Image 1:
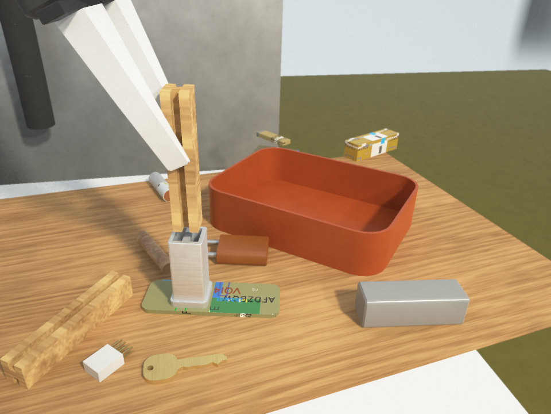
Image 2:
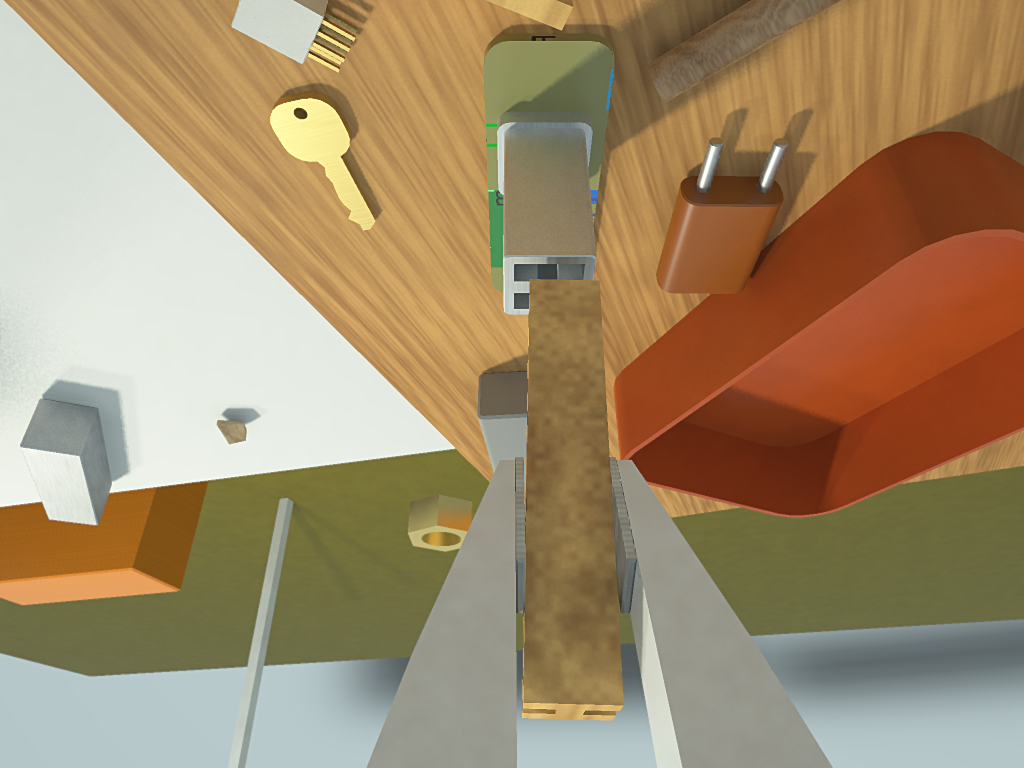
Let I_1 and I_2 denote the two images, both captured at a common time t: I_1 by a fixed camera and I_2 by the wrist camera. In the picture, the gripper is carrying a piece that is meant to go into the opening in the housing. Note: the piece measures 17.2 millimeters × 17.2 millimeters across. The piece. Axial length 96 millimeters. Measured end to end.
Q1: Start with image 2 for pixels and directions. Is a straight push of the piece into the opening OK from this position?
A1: Not yet. Shift the piece 3.5 mm left. Then push it straight in.

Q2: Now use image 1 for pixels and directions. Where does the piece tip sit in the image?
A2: (188, 225)

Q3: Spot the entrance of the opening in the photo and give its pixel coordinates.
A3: (187, 234)

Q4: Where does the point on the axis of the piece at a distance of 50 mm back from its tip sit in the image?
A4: (182, 159)

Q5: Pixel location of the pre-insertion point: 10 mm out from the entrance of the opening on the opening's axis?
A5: (186, 222)

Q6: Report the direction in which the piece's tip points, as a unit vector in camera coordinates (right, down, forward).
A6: [-0.02, 0.87, 0.50]

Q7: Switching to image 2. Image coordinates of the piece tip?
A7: (562, 302)

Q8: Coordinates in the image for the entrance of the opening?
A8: (548, 287)

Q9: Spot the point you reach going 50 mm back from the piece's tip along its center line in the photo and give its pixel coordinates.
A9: (565, 480)

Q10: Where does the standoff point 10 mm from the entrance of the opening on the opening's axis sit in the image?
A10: (549, 317)

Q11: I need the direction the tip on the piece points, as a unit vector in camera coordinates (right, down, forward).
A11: [0.03, -0.84, 0.55]

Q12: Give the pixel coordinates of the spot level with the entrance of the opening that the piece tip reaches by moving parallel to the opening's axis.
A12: (561, 287)

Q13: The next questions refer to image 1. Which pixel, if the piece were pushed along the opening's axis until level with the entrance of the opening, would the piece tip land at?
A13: (188, 231)
